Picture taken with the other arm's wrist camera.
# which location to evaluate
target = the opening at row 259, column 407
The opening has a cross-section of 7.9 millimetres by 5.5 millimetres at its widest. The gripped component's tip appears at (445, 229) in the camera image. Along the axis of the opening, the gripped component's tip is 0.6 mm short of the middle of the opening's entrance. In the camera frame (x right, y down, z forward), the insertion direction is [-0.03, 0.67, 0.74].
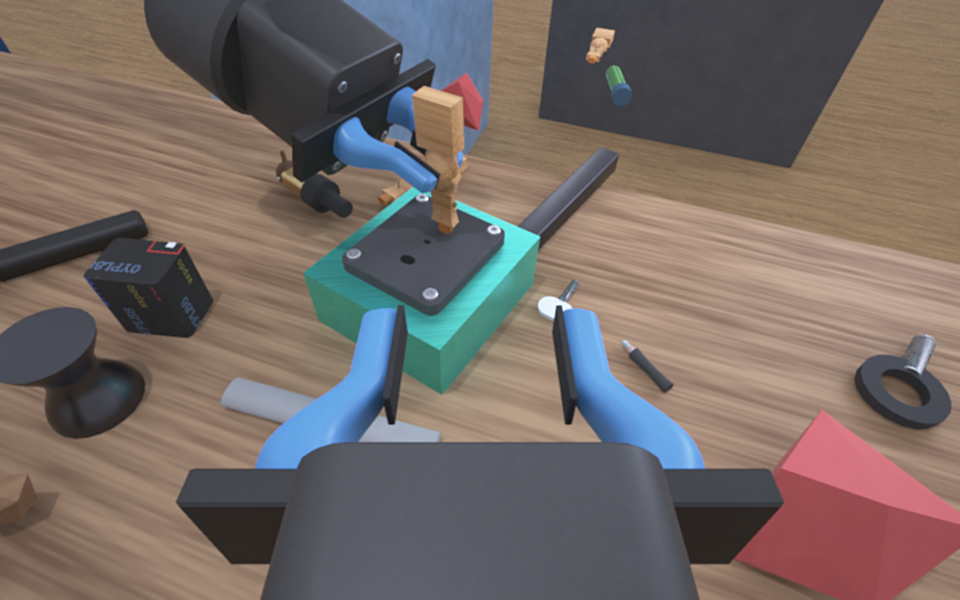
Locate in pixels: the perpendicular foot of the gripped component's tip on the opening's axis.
(407, 258)
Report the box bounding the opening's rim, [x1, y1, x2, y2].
[399, 254, 415, 264]
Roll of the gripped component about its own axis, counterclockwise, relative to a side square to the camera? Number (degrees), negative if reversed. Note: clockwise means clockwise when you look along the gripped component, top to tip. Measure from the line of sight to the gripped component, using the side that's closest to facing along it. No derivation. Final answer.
-35
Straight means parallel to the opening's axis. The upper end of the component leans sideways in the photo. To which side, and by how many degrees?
Left, 2°
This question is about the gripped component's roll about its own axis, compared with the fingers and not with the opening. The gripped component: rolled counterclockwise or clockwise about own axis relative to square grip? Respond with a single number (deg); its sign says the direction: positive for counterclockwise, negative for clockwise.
3
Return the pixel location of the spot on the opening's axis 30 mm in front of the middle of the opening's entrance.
(402, 208)
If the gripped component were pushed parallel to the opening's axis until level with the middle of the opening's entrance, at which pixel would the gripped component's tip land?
(445, 230)
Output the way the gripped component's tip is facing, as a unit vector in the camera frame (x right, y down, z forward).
[0.00, 0.65, 0.76]
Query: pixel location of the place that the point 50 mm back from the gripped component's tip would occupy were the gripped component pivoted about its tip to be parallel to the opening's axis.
(443, 139)
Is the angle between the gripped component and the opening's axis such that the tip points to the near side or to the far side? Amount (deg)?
Far side, 1°
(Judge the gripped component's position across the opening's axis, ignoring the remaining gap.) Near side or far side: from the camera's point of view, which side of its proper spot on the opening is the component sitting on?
Far side
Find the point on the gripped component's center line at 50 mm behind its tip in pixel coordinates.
(440, 141)
